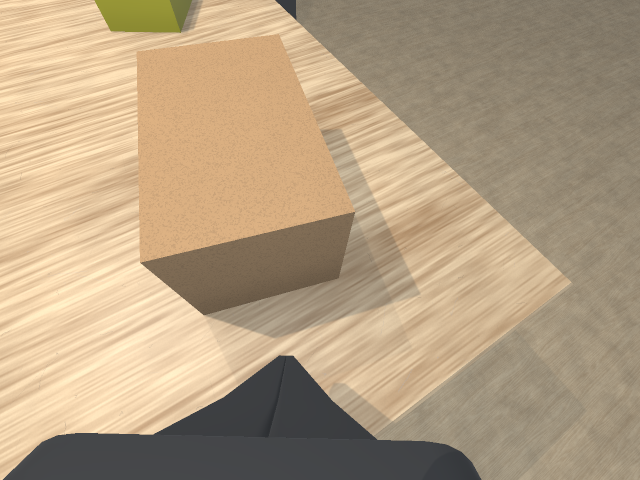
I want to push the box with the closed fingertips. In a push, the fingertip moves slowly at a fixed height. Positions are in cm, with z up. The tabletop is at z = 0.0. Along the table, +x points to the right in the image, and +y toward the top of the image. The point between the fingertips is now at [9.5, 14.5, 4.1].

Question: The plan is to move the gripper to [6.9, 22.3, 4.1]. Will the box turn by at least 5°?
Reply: No.

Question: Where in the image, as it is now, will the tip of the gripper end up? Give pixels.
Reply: [248, 209]

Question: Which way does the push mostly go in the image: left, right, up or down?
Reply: up

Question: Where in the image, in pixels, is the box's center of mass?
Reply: [242, 170]

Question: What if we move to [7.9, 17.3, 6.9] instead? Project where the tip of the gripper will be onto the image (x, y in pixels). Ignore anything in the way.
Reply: [244, 274]

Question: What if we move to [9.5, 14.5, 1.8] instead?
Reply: [289, 365]

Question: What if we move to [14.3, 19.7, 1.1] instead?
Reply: [373, 274]

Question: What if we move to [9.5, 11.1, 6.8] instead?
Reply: [274, 470]

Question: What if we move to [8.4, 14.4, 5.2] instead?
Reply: [256, 358]

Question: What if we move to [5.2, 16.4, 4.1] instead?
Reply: [194, 316]

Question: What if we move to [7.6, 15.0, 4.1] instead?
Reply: [245, 346]
